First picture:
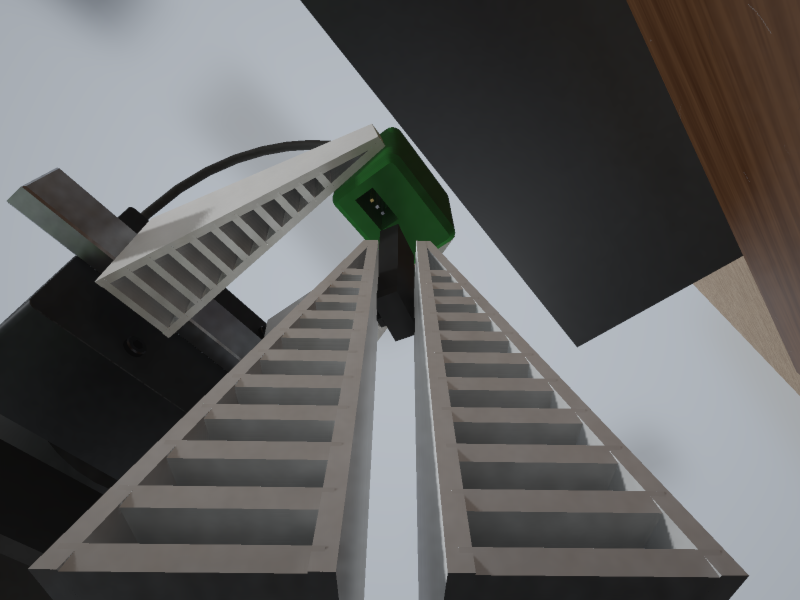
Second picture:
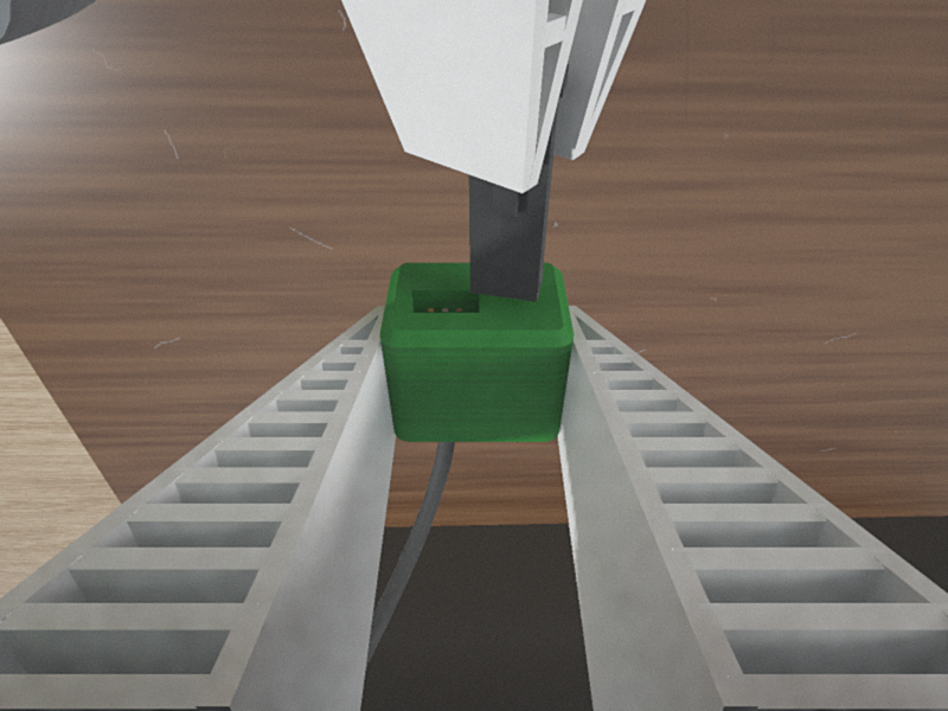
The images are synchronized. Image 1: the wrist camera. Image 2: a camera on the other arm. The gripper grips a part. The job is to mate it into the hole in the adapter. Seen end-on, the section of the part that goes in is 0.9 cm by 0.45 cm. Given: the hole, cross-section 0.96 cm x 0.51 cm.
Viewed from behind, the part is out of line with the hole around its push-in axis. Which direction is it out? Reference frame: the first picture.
Clockwise
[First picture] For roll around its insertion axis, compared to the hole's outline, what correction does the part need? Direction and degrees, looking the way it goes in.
Counterclockwise 13°
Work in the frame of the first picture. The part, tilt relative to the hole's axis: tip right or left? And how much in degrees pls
0 degrees
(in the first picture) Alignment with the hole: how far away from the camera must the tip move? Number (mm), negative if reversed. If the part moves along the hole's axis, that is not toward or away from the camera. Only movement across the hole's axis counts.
-6.8
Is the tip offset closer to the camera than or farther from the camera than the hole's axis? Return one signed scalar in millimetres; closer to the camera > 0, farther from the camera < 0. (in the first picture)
-6.8
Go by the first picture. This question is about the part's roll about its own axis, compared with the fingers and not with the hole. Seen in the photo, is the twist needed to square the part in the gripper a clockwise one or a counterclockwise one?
It's a clockwise twist.
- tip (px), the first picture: [397, 242]
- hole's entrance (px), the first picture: [377, 209]
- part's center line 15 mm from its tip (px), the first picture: [396, 277]
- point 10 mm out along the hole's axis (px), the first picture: [375, 229]
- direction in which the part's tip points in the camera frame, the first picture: [0.00, -0.57, 0.82]
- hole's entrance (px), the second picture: [444, 301]
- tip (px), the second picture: [506, 288]
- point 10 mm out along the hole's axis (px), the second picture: [441, 239]
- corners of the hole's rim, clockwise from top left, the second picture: [411, 290], [479, 290], [479, 313], [408, 313]
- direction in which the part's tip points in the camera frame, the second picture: [0.00, 0.74, 0.67]
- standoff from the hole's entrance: 2.6 mm
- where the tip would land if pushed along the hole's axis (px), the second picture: [505, 304]
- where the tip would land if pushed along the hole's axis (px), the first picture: [397, 237]
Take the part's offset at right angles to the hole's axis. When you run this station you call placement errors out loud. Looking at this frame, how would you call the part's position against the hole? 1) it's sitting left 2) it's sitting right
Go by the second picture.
2
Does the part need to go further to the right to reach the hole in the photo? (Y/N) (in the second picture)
N
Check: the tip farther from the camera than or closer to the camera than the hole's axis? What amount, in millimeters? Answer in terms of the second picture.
0.6 mm closer
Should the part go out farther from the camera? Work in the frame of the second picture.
Yes
